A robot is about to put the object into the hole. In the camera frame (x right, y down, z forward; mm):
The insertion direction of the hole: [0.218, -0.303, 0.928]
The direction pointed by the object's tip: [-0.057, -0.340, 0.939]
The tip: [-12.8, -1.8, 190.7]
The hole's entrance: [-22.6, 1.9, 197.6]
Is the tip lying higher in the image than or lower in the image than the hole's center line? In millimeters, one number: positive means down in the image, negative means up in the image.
-5.6

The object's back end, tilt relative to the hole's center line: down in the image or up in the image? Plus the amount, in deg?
2 degrees down

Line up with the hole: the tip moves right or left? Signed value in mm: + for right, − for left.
-10.8

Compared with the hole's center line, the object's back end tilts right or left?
Right
